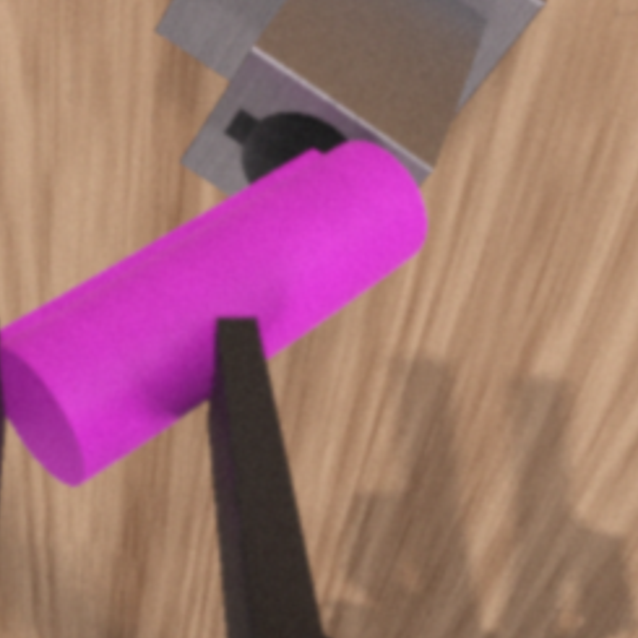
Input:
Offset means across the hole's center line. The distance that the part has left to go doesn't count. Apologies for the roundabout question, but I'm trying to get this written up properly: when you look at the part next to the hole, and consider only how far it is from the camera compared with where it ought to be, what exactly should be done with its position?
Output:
Move it farther from the camera

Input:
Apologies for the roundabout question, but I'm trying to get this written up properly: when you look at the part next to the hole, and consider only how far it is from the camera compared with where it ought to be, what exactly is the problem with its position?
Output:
It's too close to the camera

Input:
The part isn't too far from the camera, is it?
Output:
No, it isn't.

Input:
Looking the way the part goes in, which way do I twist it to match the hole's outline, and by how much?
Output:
Clockwise, 24.8°

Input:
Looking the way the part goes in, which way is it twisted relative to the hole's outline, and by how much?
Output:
Counterclockwise, 24.8°

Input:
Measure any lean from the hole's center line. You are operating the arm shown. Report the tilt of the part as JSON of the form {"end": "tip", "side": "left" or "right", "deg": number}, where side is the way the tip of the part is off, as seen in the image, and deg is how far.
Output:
{"end": "tip", "side": "right", "deg": 24.1}

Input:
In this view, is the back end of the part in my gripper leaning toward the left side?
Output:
Yes

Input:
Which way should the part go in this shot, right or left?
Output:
It should go left.

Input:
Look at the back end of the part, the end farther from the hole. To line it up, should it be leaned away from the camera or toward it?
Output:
Toward it

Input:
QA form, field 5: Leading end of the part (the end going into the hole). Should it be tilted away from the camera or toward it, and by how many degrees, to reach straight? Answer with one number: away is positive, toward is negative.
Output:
10.3°

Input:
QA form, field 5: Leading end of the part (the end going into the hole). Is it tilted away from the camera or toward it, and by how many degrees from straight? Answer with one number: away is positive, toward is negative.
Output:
-10.3°
